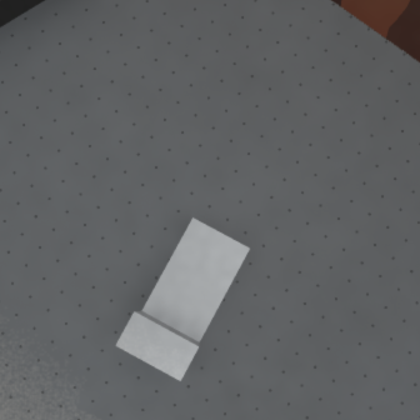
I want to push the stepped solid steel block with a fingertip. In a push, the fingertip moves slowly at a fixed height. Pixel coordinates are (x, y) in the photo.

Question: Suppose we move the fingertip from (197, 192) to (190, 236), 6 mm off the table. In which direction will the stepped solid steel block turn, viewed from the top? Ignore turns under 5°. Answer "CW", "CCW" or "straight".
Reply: straight
